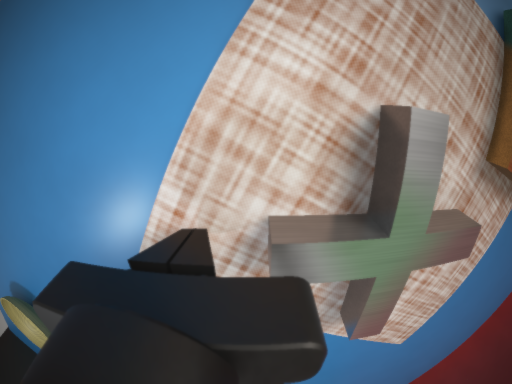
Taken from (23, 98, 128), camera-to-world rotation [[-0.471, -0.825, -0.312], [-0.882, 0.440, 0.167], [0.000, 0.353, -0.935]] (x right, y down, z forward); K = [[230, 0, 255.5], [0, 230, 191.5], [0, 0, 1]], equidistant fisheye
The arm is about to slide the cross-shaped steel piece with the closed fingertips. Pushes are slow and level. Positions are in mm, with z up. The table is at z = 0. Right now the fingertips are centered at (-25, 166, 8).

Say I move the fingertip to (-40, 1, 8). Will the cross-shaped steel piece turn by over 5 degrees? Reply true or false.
true

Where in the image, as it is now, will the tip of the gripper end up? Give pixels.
(434, 141)

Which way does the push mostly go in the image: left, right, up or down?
right
